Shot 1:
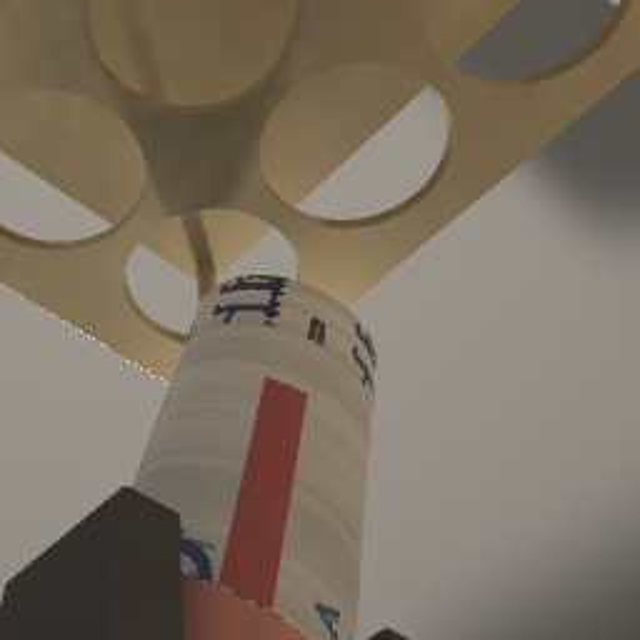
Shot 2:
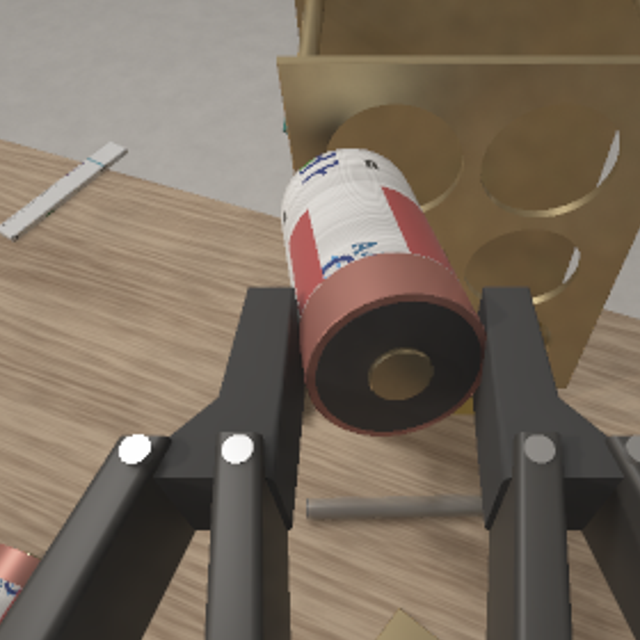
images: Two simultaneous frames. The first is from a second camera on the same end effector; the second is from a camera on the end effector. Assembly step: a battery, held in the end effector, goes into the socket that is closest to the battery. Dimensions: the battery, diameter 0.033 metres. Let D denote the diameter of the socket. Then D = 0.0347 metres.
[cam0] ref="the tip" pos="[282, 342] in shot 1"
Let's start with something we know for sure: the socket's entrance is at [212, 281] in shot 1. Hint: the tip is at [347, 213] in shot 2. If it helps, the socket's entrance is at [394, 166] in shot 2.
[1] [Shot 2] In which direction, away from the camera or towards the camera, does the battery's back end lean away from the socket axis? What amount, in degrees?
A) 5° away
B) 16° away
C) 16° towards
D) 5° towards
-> C

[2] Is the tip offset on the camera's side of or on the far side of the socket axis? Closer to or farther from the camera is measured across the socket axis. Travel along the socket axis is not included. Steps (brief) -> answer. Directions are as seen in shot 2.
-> Shot 2: tip at [347, 213], socket at [394, 166]
Shot 1: tip at [282, 342], socket at [212, 281]
Let g be the gap along the axis, d the offset away from shot 2's camera, and s the offset to the right in shot 2
s ≈ -11.4 mm
In shot 2 it looks 11.1 mm out along the axis: 0.63 g + 0.78 d + 0.04 s = 11.1
In shot 1 it looks 11.4 mm out along the axis: 0.67 g - 0.49 d - 0.55 s = 11.4
Solving: g = 11.6 mm, d = 5.4 mm
Answer: far side

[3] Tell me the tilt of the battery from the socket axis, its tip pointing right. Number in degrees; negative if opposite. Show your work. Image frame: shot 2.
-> Tip at [347, 213]
50 mm back along its center line: [387, 334]
If it were straight, that would be at [339, 385]
The difference has a component of 47.8 px right
At about 5.1 px/mm, that's 47.8 / 5.1 = 9.4 mm
Its back end leans asin(9.4 / 50) = 11° that way, so its tip points left
Answer: -11

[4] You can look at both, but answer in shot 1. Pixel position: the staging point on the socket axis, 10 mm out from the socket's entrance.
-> [216, 320]

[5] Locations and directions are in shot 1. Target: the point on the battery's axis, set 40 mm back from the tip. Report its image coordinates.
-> [230, 583]

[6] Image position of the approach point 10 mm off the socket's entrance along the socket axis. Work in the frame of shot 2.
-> [394, 193]

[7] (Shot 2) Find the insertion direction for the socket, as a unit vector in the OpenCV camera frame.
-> [0.00, -0.84, 0.55]

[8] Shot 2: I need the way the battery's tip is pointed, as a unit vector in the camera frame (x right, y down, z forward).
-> [-0.20, -0.64, 0.74]

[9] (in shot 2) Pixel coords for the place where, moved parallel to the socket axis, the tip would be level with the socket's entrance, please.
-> [349, 181]

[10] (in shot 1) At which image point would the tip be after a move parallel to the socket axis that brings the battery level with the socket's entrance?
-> [272, 295]
